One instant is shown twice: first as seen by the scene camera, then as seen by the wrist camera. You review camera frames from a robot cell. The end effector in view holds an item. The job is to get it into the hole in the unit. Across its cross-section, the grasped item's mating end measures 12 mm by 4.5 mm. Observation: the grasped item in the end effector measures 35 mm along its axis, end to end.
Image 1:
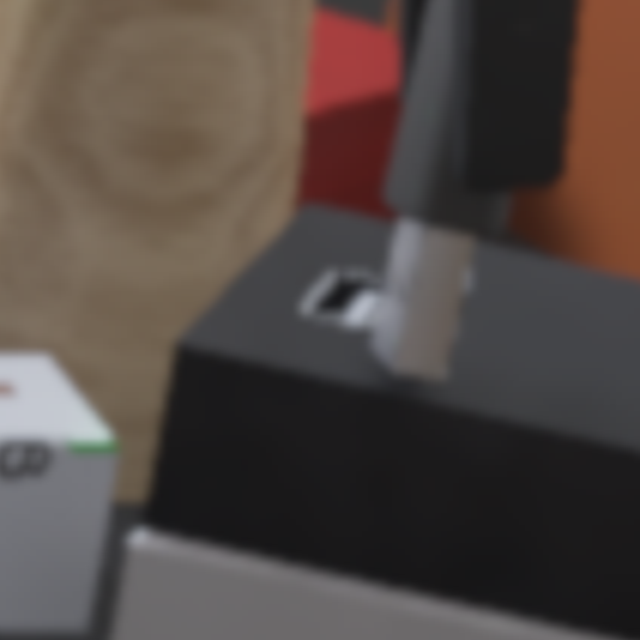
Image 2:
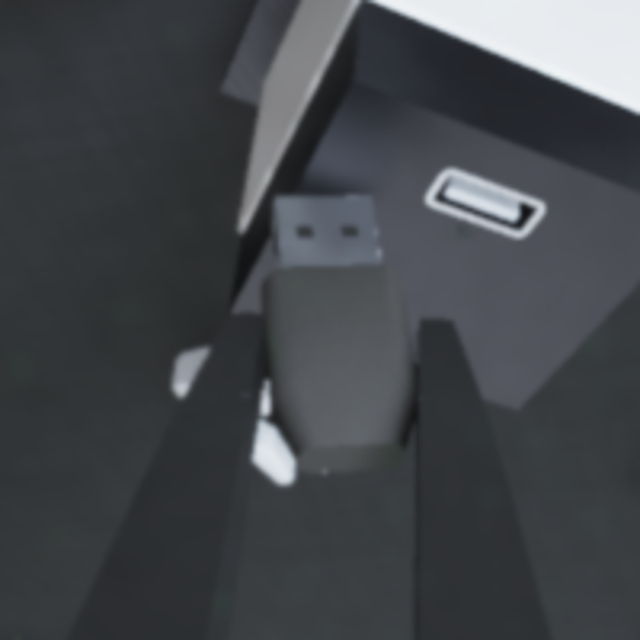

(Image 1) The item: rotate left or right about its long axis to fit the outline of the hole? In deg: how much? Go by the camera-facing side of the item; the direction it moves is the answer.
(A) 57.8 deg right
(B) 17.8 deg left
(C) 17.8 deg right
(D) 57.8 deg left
B
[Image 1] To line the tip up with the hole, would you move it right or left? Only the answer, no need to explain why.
left
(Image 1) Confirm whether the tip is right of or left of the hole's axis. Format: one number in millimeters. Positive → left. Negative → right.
-5.4
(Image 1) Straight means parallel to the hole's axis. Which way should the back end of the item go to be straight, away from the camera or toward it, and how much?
Toward the camera, 10.5 degrees.
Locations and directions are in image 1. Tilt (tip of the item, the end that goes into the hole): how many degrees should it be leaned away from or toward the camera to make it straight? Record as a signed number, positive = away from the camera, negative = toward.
10.5°
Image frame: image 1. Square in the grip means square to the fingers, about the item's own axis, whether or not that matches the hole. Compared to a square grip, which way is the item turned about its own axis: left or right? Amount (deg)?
left, 5.9 deg
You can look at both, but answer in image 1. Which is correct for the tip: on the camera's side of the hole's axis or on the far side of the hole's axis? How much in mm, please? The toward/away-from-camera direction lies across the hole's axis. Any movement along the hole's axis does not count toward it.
camera's side, 19.2 mm
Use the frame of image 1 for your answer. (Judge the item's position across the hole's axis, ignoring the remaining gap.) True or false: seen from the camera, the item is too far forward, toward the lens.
True
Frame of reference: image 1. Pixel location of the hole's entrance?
[352, 298]
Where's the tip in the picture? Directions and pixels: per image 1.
[406, 365]
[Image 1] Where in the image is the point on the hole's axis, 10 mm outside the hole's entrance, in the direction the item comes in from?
[373, 186]
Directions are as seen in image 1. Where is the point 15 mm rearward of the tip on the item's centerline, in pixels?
[449, 183]
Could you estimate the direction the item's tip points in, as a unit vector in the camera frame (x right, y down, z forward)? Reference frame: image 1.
[-0.23, 0.97, -0.01]
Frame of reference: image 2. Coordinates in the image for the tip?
[321, 207]
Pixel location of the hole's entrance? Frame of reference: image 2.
[485, 204]
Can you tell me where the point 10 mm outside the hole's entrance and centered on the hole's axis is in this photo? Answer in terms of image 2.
[486, 264]
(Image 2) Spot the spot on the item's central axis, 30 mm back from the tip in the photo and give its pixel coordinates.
[346, 420]
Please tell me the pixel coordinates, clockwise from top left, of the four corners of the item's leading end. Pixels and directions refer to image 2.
[272, 195], [372, 194], [368, 218], [271, 220]
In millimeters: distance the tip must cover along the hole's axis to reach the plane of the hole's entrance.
1.3 mm
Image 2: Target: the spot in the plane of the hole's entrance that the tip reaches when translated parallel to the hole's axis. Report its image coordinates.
[322, 200]
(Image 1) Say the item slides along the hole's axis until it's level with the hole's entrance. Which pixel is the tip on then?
[403, 380]
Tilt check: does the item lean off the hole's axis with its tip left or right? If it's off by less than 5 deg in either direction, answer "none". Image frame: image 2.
left
